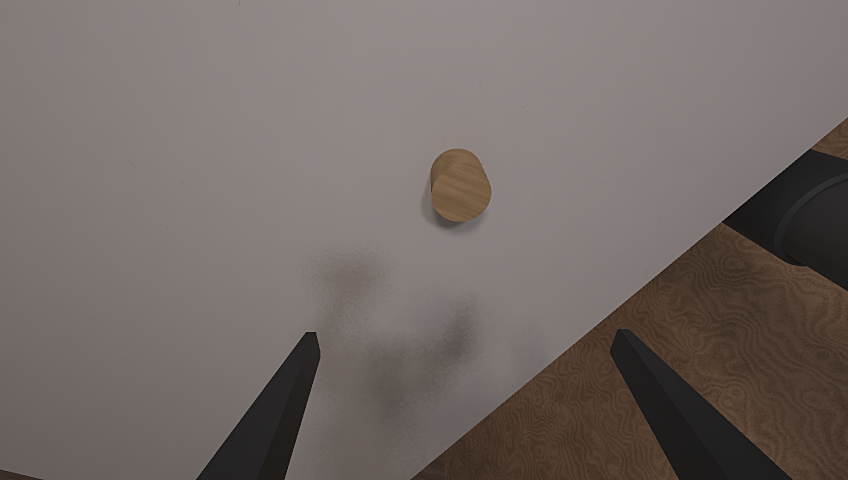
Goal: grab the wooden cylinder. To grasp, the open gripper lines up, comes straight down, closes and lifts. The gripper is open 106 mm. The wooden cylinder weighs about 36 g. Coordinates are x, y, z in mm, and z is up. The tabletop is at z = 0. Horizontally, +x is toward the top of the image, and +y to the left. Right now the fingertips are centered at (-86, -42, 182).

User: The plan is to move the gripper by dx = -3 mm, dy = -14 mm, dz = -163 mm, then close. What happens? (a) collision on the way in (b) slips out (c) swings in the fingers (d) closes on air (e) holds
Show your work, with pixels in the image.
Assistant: Open fingertips: (392, 183) and (531, 182)
Their height above the table: 19 mm
Way in: clear.
The fingers overlap it by 23 mm from their tips.
Width at the pads: 42 mm
Once gripped, the pads press on it head-on.
Weight: about 36 g
Center of mass: (458, 183), 0 mm horizontally from the middle of where it's gripped
The pads can hold that.
Answer: e

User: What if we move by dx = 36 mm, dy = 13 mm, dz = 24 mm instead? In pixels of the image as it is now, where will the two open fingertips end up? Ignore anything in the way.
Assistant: (218, 314) and (647, 310)

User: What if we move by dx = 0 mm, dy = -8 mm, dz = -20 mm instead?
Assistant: (350, 304) and (609, 302)

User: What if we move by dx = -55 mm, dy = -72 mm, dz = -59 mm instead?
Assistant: (481, 333) and (662, 331)
